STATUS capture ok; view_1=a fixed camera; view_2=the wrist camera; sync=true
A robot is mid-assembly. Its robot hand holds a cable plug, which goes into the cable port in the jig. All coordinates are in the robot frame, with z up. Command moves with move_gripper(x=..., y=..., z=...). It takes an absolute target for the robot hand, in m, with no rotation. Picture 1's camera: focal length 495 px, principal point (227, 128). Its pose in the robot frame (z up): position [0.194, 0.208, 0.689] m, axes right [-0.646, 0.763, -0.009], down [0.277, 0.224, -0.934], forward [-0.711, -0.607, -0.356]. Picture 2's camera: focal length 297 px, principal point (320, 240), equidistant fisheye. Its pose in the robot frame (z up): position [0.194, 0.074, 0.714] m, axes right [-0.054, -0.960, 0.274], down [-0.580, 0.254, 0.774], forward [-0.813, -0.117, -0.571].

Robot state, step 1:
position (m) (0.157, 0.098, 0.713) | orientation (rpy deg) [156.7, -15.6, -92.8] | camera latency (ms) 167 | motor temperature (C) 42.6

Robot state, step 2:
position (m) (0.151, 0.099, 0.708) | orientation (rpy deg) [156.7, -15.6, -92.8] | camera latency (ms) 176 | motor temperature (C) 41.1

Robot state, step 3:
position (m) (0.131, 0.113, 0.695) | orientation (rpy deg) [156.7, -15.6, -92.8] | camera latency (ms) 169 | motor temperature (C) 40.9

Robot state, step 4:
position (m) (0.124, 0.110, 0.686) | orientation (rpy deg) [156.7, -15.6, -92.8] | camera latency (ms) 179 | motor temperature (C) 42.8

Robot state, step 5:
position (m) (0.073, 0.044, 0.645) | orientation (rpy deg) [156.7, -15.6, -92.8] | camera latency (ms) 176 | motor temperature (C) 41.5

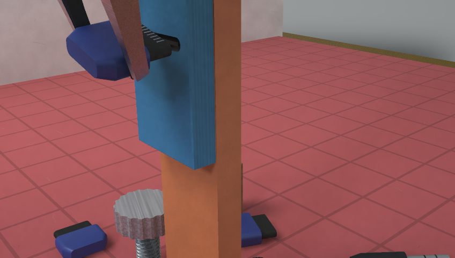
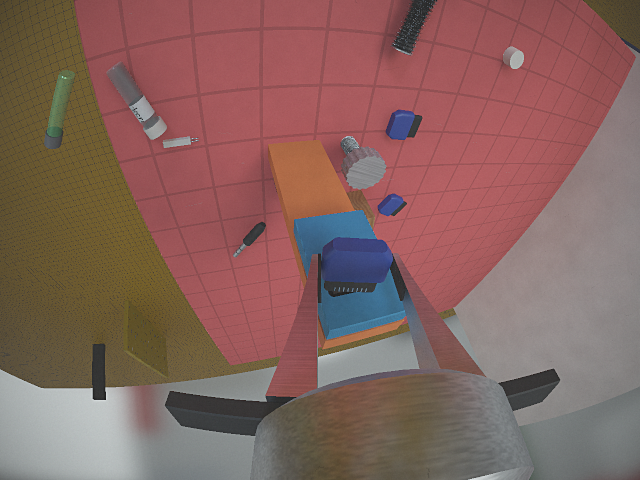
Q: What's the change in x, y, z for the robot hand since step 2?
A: (-0.078, -0.055, -0.063)
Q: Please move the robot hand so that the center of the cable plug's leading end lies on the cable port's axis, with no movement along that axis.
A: move_gripper(x=0.072, y=0.040, z=0.642)
